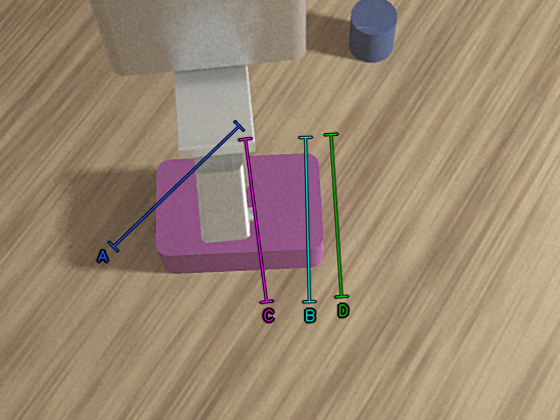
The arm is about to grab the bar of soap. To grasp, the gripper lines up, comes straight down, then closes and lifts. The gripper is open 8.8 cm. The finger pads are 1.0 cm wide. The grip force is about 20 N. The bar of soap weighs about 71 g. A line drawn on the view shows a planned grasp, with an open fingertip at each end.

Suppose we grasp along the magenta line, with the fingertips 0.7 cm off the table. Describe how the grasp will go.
It's held firmly, and lifts cleanly.
